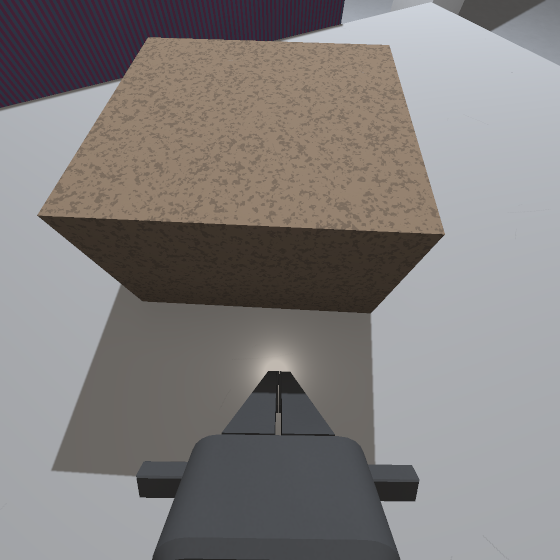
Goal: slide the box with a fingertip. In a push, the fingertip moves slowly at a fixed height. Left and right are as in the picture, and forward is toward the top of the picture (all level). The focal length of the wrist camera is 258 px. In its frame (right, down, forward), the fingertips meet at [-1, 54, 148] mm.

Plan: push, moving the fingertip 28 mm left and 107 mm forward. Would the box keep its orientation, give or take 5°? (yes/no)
no
